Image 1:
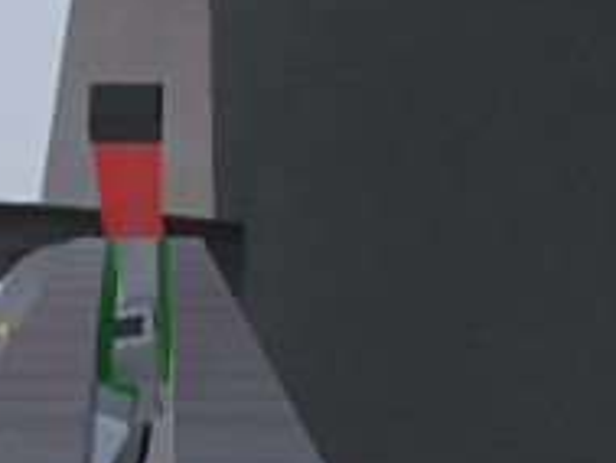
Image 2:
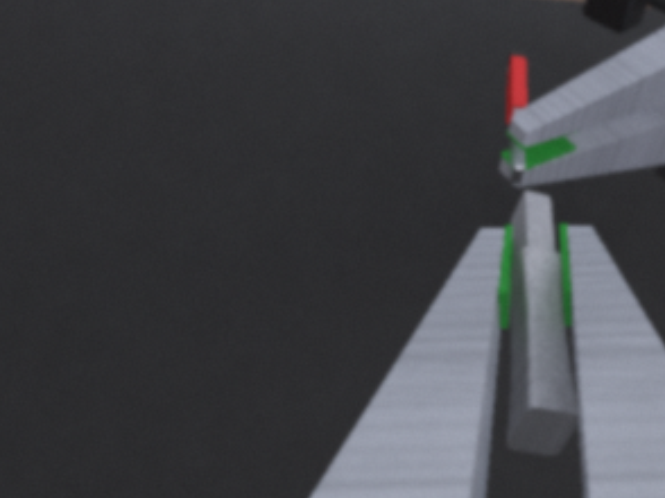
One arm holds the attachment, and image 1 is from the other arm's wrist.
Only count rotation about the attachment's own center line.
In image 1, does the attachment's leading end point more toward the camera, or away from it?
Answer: Toward
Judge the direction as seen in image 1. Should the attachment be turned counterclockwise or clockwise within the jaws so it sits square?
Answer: Clockwise
